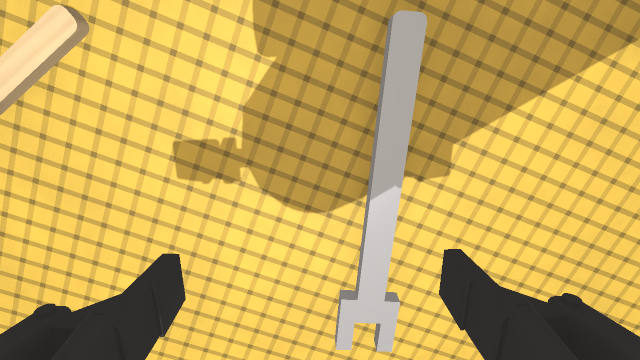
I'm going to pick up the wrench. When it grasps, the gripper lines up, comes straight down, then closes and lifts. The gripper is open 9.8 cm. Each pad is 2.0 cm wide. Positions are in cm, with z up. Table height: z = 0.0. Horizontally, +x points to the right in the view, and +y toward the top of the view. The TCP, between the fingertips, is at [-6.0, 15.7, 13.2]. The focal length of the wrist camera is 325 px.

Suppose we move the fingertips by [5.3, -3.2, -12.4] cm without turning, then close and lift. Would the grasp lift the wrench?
Yes.

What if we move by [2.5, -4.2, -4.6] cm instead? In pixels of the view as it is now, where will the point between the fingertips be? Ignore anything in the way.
[358, 293]

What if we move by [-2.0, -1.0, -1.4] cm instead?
[266, 277]

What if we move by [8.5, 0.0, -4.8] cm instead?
[473, 220]

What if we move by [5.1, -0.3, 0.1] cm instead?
[445, 281]
